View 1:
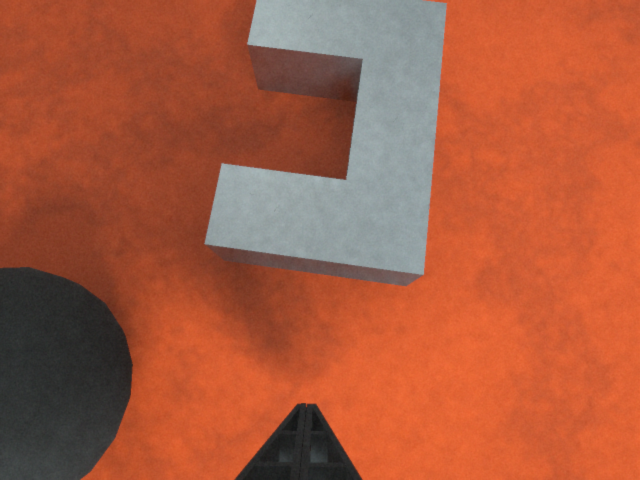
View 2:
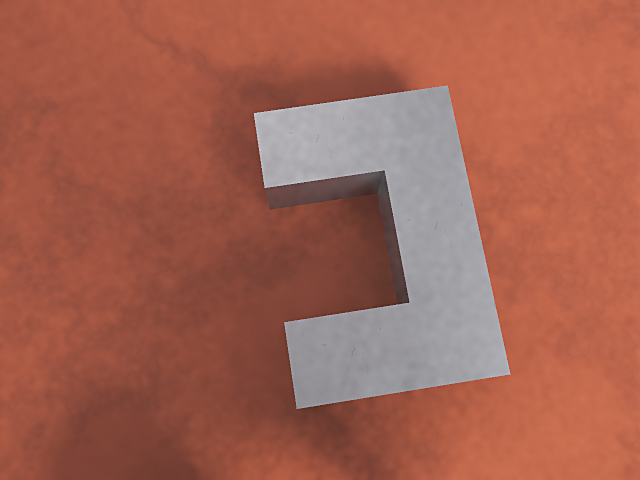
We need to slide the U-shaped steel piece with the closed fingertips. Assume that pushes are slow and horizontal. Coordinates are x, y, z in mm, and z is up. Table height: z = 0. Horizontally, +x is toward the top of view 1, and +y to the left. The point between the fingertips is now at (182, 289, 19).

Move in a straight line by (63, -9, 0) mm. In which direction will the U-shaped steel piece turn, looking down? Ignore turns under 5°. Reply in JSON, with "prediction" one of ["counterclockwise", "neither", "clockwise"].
{"prediction": "neither"}

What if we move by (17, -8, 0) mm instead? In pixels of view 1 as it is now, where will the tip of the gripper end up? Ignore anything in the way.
(330, 363)

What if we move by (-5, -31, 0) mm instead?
(402, 433)
